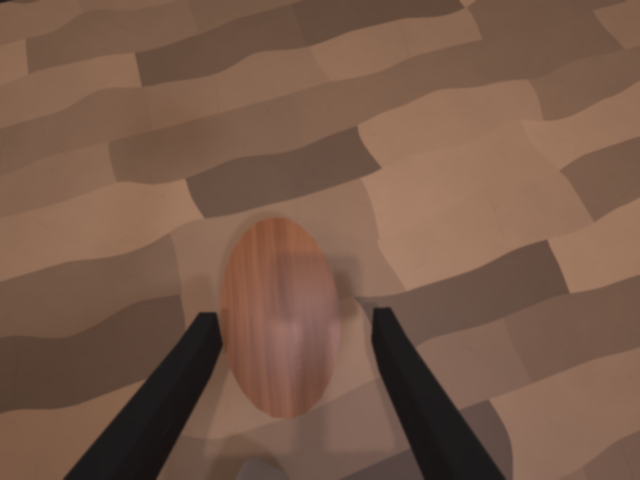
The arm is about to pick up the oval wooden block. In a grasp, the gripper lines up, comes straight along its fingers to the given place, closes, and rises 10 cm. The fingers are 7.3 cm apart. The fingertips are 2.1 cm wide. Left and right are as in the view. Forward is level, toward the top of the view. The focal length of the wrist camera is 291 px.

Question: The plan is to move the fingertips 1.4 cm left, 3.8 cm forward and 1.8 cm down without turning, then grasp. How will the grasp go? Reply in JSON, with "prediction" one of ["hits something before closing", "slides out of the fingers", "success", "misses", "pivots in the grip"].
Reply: {"prediction": "success"}

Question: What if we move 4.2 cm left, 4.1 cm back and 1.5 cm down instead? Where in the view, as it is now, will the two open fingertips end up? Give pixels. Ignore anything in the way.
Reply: (137, 416) and (286, 411)

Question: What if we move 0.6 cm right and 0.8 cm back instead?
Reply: (231, 347) and (385, 343)

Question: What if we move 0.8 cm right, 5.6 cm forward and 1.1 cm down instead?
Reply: (250, 224) and (378, 222)

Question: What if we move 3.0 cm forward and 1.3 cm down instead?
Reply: (232, 271) and (365, 268)
